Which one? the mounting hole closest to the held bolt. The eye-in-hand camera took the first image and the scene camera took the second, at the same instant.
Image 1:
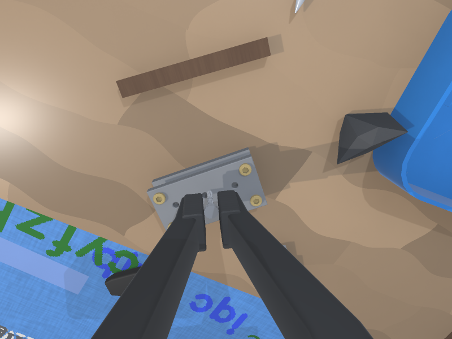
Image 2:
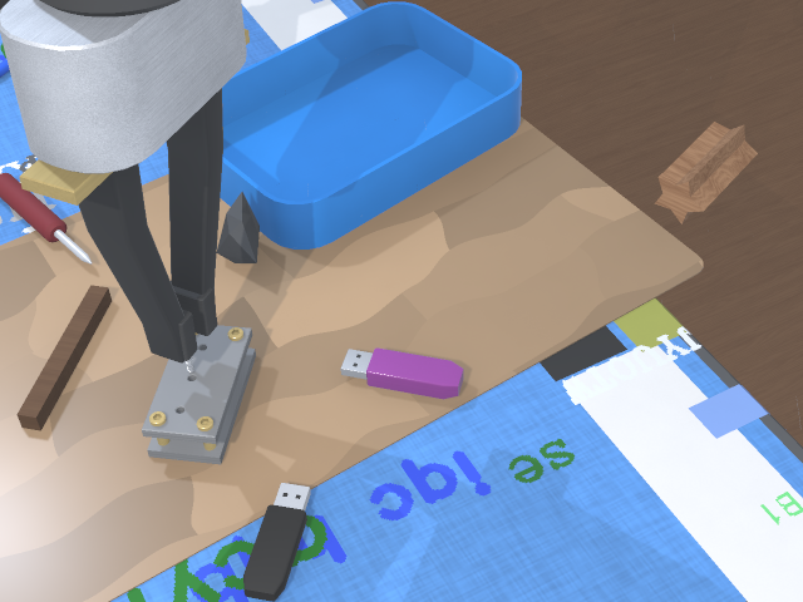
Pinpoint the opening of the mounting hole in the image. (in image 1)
(205, 195)

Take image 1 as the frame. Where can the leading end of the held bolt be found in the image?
(209, 192)

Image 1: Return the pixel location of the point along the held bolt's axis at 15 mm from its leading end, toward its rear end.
(210, 205)

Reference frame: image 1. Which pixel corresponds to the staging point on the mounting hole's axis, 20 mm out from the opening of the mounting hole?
(203, 213)

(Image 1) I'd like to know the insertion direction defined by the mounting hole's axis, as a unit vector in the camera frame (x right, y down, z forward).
[-0.04, -0.35, 0.93]

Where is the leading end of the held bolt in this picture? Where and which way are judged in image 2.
(190, 370)

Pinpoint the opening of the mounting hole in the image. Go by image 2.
(191, 377)

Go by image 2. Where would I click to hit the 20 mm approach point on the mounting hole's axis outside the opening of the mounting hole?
(184, 345)

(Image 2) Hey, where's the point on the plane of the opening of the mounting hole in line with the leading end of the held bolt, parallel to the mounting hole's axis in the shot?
(191, 371)

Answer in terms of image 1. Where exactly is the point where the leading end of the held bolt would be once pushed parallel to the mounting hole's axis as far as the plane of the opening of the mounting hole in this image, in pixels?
(209, 191)

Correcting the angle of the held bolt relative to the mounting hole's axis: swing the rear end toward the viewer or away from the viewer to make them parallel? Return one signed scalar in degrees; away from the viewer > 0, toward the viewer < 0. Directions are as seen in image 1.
0

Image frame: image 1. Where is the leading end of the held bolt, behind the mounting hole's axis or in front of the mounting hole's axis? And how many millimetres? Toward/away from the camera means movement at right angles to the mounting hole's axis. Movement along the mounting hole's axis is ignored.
2.3 mm in front

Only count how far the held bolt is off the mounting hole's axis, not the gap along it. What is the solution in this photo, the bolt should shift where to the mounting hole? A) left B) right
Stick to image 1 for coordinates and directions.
A

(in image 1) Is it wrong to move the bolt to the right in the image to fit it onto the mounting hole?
Yes

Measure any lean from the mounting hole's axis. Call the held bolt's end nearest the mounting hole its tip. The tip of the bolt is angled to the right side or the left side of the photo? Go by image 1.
It is angled to the left side.

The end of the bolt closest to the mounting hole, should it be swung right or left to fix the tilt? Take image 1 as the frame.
It should be swung right.

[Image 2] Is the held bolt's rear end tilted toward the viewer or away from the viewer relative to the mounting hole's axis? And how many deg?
2° away
